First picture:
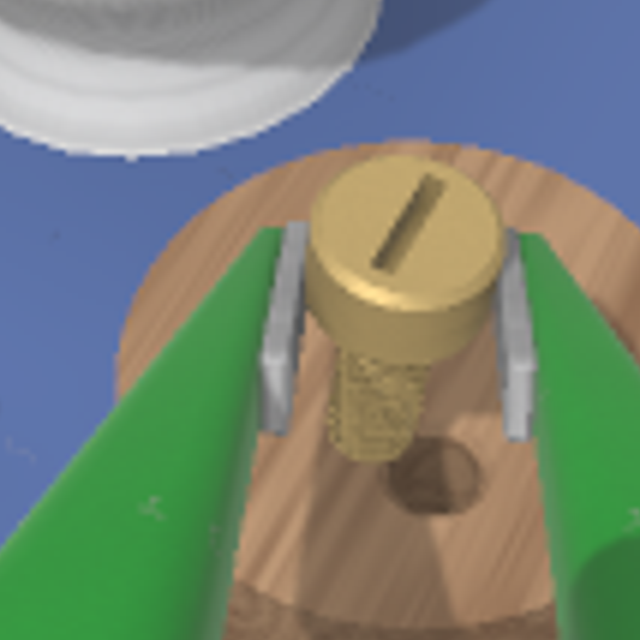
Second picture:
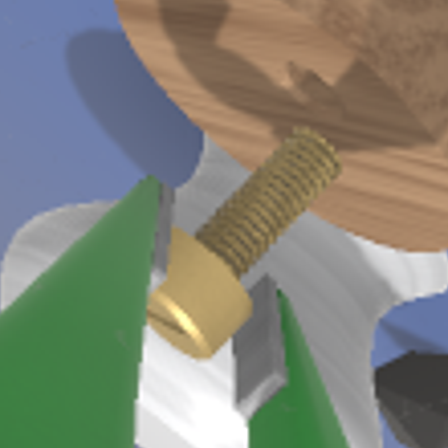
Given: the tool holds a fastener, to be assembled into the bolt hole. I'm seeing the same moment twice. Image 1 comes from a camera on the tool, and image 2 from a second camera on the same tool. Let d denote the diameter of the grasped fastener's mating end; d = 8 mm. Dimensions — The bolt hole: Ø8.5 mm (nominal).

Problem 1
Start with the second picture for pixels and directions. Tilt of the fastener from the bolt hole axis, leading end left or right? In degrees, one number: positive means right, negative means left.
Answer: +5

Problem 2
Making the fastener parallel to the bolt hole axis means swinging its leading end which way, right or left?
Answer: left

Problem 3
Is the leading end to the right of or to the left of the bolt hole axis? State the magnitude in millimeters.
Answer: right, 5 mm

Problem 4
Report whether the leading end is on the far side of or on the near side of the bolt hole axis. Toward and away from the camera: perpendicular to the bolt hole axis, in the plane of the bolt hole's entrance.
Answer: far side

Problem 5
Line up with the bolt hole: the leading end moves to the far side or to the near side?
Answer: near side

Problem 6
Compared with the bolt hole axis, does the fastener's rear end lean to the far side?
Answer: no

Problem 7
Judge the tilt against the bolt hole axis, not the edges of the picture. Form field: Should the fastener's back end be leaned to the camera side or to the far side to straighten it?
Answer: The back end should be leaned 2° to the far side.
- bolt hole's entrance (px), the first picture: (434,468)
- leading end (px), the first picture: (370,427)
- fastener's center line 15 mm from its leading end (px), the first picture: (389,330)
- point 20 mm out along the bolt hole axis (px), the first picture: (442,337)
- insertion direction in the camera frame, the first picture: [-0.02, 0.63, 0.78]
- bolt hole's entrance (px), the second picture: (310,90)
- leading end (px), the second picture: (319,149)
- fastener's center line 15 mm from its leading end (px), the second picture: (238,234)
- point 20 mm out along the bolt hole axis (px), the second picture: (211,215)
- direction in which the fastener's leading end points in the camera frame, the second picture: [0.67, -0.69, 0.28]
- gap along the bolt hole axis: 4 mm
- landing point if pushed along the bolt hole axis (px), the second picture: (338,124)
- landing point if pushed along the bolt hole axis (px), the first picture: (370,452)
